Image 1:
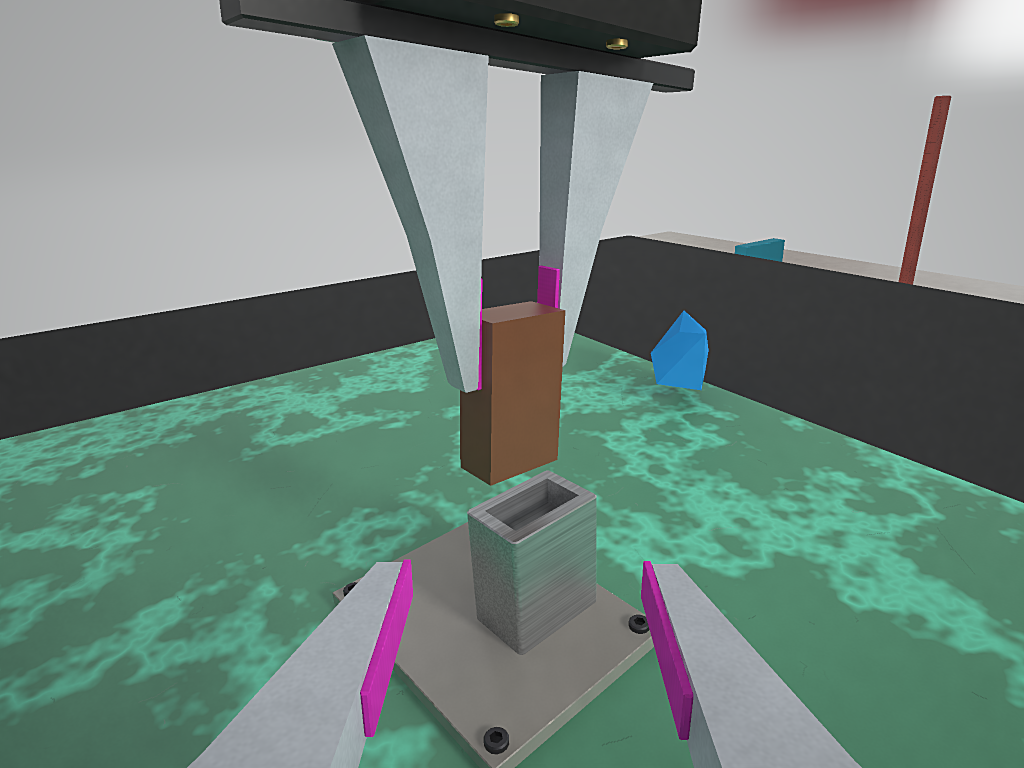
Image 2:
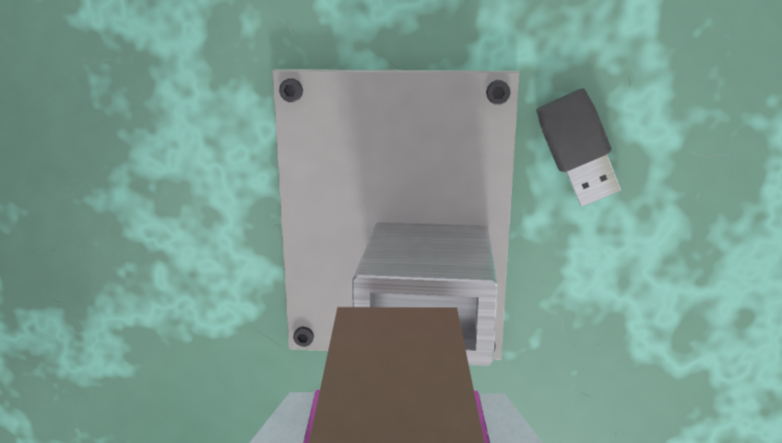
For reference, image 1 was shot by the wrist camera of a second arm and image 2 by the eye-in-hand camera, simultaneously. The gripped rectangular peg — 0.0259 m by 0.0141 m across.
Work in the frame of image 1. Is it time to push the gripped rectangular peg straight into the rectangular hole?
No. Tilt the gripped rectangular peg's back end 4.3° to the left and 3.0° toward the viewer, pivoting on its tip. Shift the gripped rectangular peg 6.3 mm to the right. Then slide it straight in.
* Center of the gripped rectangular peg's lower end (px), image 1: (509, 463)
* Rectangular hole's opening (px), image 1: (532, 503)
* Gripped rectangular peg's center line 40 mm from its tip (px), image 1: (512, 332)
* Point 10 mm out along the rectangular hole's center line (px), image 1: (531, 474)
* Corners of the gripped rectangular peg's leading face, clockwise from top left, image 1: (460, 467), (526, 444), (557, 459), (490, 485)
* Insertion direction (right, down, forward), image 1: [0.04, 0.92, 0.39]
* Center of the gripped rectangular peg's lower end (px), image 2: (397, 336)
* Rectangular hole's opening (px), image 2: (423, 321)
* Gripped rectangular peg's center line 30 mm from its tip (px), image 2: (396, 422)
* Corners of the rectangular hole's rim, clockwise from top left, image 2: (369, 292), (478, 297), (476, 350), (370, 345)
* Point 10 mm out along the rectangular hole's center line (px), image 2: (421, 342)
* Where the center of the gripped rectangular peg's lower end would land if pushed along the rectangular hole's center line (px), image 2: (402, 307)
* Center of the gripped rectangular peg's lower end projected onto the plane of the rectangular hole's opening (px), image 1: (512, 504)
